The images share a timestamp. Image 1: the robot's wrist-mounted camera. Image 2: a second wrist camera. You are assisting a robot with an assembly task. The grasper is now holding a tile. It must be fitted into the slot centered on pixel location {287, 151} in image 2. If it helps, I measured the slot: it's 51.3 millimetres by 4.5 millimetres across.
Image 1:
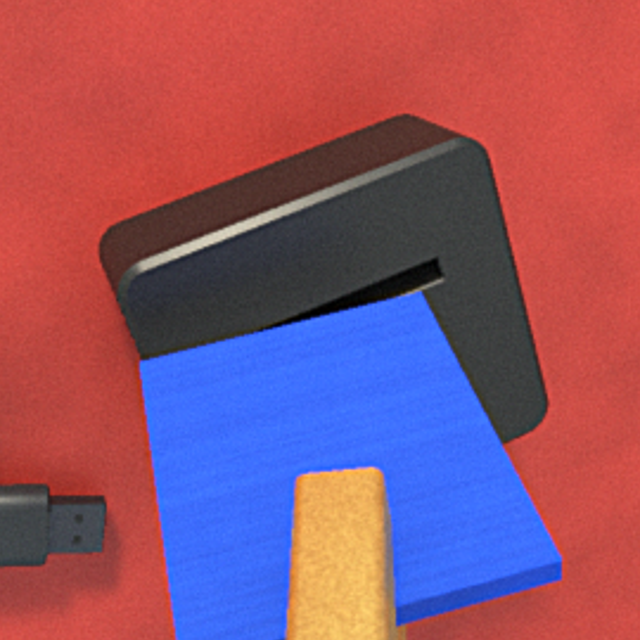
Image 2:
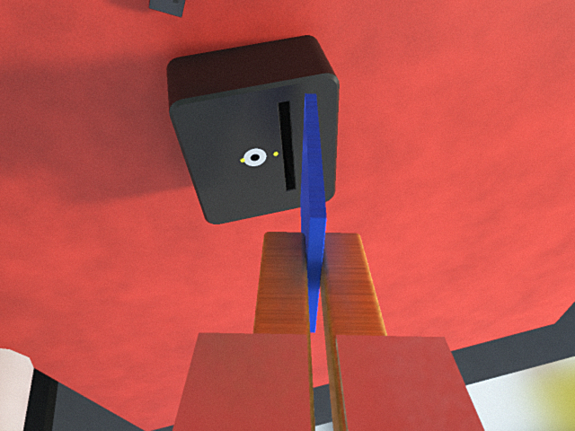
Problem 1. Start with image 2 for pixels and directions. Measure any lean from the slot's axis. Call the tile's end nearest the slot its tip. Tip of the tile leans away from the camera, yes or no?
Yes

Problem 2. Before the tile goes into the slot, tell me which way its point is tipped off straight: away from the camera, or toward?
Away

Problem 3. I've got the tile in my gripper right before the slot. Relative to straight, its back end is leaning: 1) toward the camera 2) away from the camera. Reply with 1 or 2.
1

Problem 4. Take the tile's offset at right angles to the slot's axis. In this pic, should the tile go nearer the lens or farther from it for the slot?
Farther

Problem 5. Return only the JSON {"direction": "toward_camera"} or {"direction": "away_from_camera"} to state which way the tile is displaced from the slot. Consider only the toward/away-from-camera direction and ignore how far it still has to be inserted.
{"direction": "toward_camera"}

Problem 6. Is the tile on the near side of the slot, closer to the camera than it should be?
Yes

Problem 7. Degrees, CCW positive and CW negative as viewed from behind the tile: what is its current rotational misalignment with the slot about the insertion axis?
-5°

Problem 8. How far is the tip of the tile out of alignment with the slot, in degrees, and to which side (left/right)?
10 degrees, right

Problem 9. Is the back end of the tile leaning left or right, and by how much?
Left, 10°

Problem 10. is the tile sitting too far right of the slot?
yes

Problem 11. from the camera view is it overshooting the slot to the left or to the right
to the right

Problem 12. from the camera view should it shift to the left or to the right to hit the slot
to the left
